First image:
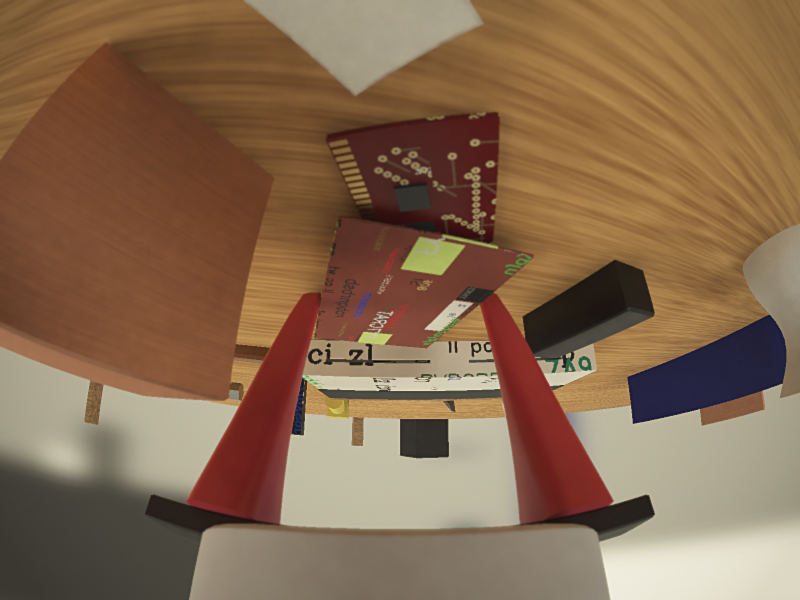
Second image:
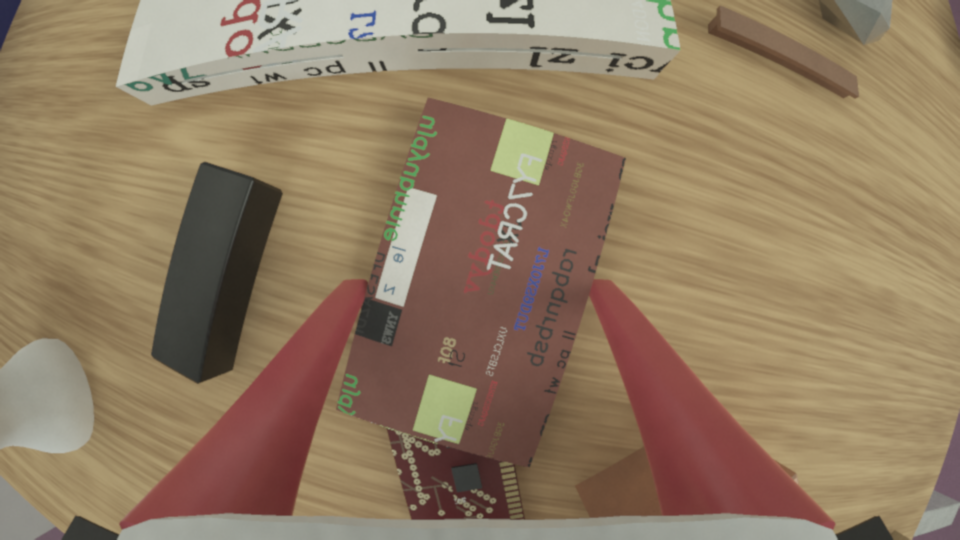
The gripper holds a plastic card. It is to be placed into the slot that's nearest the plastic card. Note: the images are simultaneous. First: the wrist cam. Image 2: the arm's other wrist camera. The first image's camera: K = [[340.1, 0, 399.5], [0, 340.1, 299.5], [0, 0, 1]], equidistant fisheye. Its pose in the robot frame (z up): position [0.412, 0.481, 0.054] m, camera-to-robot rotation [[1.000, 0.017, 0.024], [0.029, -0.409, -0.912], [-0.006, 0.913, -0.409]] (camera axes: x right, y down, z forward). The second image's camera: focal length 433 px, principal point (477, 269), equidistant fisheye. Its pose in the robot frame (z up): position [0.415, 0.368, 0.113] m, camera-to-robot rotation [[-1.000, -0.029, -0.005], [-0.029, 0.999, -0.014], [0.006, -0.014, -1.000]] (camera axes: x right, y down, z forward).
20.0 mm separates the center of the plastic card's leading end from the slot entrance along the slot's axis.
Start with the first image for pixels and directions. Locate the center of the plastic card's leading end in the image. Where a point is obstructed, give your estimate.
(372, 342)

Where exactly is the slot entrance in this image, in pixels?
(377, 361)

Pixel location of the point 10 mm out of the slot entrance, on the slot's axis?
(376, 356)

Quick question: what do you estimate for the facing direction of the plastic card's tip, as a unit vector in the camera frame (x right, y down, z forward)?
[-0.29, 0.41, 0.86]

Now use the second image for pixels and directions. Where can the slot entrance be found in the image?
(522, 50)

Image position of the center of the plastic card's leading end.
(528, 125)

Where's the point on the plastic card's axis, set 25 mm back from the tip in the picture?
(500, 216)

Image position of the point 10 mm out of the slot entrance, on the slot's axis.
(523, 83)

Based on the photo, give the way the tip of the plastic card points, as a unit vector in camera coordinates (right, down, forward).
[0.29, -0.96, -0.01]

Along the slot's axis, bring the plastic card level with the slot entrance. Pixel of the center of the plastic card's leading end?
(525, 57)

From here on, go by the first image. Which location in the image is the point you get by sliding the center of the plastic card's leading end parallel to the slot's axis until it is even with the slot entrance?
(375, 353)

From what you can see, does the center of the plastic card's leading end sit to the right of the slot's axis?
no

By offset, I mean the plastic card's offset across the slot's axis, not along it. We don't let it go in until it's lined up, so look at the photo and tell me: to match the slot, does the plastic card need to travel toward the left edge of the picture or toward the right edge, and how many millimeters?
Toward the right edge, 1.4 mm

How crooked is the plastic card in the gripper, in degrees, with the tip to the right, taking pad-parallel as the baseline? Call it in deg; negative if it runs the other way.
-17

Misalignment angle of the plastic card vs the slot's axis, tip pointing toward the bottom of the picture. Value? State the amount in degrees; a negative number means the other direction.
1

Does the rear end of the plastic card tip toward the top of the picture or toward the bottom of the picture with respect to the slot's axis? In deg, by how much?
1° up

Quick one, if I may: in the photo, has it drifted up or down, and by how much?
Up, 4.0 mm

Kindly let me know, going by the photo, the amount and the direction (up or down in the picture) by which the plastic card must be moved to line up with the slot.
Down, 4.0 mm

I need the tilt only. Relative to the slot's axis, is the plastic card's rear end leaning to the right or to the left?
right

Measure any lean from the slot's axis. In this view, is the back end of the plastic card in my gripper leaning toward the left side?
No

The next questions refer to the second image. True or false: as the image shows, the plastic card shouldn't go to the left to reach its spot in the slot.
False

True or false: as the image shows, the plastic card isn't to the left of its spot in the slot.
True
